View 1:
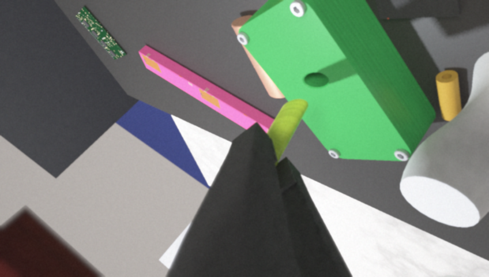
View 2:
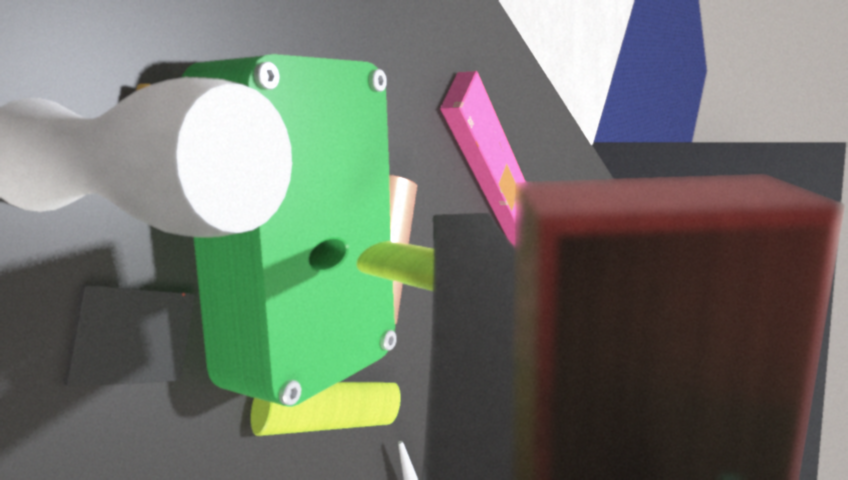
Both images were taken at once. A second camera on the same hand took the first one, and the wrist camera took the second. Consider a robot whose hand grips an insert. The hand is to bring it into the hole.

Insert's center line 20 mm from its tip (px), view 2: x=426, y=267

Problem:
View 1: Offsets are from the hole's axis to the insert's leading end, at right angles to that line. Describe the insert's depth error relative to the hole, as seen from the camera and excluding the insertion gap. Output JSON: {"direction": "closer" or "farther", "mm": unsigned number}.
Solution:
{"direction": "farther", "mm": 1}
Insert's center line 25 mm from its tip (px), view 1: x=273, y=143

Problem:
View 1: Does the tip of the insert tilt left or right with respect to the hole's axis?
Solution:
Left

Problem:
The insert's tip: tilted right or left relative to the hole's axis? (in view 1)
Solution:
Left
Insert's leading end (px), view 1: x=294, y=107
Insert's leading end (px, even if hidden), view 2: x=379, y=257

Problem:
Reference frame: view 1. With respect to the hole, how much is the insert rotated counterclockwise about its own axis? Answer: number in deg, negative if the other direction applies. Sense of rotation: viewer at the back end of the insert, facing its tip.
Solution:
5
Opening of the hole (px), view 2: x=329, y=254
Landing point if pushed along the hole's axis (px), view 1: x=315, y=82

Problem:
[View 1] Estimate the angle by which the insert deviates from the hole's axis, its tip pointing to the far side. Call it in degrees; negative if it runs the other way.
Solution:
15
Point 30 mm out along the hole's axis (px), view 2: x=414, y=264
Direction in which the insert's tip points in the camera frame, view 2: [-0.65, -0.12, 0.75]
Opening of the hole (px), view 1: x=315, y=80

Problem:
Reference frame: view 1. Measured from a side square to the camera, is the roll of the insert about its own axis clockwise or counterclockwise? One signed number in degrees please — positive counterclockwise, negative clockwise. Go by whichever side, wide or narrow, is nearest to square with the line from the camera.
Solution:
-25
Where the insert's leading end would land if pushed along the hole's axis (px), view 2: x=330, y=251
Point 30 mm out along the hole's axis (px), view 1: x=279, y=123
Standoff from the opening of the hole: 18 mm
